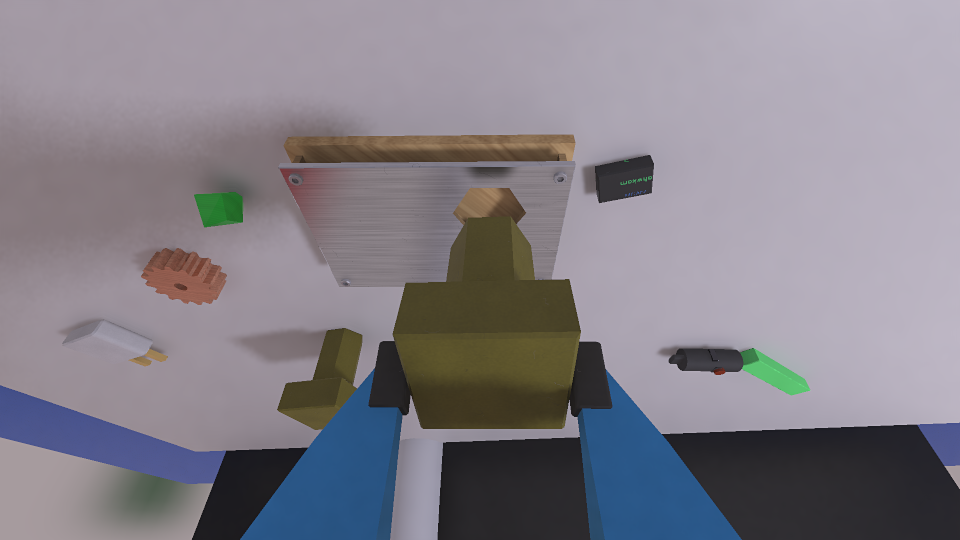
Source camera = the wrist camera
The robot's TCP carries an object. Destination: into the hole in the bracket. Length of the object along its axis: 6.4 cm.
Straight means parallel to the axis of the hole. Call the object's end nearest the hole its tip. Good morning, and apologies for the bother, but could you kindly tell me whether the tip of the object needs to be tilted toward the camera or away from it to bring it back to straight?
Toward

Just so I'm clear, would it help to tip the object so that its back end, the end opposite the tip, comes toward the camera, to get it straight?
No

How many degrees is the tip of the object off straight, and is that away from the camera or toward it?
11°, away from the camera

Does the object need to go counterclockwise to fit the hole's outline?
No

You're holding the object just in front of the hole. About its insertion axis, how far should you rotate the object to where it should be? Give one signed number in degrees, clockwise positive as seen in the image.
+2°

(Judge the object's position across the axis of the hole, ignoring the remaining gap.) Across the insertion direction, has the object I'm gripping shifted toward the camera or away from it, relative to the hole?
It has shifted toward the camera.

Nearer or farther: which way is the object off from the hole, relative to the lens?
Nearer
